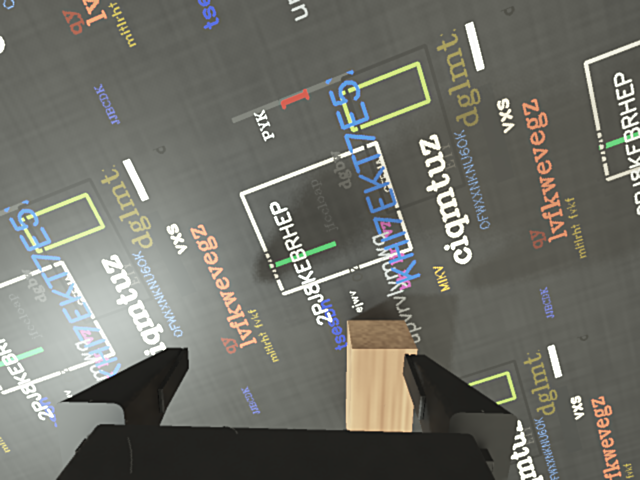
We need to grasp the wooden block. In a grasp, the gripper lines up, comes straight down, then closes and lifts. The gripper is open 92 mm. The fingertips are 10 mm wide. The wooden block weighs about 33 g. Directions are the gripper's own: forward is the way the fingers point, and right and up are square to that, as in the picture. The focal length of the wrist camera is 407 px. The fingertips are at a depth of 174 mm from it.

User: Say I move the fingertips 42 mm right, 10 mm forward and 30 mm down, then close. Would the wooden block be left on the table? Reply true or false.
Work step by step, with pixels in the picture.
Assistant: Open fingertips: [287, 405] and [481, 410]
Their height above the table: 34 mm
Way in: clear.
Between the pads: nothing. They close 4 mm short of it.
Answer: true

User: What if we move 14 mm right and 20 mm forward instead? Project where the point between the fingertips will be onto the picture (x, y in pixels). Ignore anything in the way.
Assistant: [327, 338]
